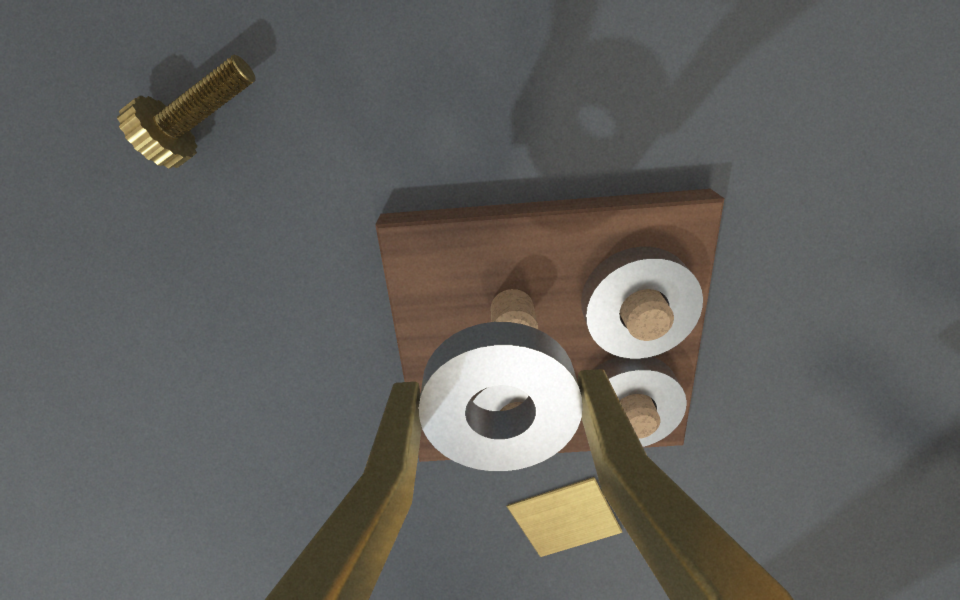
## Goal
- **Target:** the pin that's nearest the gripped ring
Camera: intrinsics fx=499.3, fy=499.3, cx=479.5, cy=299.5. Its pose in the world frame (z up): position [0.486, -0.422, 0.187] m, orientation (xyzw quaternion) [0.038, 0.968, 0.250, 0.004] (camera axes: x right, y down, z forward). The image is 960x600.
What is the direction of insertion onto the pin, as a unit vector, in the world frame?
[0.00, 0.00, -1.00]
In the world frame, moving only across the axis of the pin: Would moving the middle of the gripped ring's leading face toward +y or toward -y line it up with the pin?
+y
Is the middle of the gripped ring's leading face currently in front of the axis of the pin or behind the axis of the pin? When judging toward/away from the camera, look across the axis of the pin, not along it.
in front
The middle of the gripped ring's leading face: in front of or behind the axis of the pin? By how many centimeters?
in front, 0.74 cm
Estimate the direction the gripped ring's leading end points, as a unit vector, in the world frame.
[0.00, 0.00, -1.00]
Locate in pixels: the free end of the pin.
[515, 334]
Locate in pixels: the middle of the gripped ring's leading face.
[498, 385]
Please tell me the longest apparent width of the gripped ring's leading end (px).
152 px
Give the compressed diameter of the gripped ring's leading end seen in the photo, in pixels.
120 px
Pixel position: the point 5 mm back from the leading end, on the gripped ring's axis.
[499, 399]
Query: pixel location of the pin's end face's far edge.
[516, 348]
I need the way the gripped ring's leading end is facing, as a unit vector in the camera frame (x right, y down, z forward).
[-0.01, -0.48, 0.88]
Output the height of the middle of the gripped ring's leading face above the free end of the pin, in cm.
3.30 cm
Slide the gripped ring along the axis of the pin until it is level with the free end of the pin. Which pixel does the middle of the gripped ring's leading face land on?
[493, 315]
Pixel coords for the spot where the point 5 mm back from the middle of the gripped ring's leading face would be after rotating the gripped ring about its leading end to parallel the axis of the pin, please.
[499, 399]
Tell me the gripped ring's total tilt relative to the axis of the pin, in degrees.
0.0 deg
